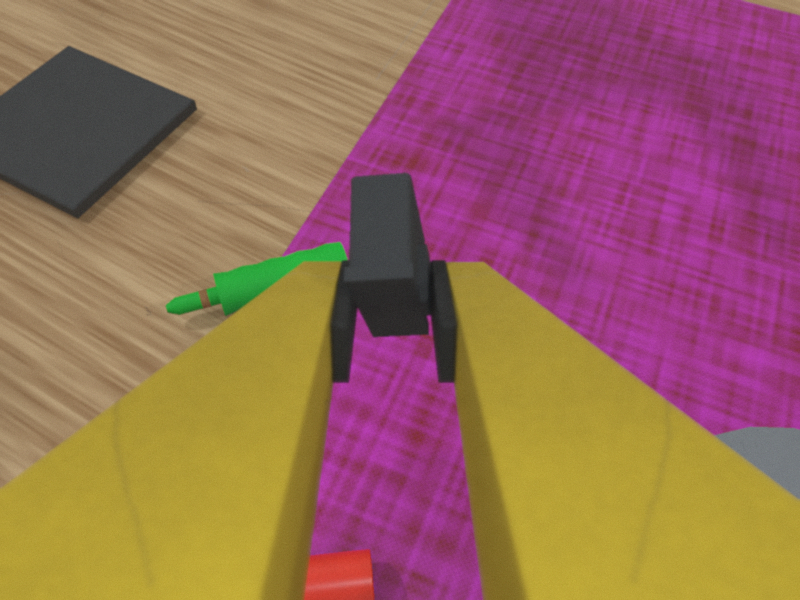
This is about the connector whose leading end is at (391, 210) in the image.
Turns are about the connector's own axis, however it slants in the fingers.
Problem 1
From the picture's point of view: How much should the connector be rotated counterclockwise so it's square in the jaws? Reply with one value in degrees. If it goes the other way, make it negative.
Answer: -8
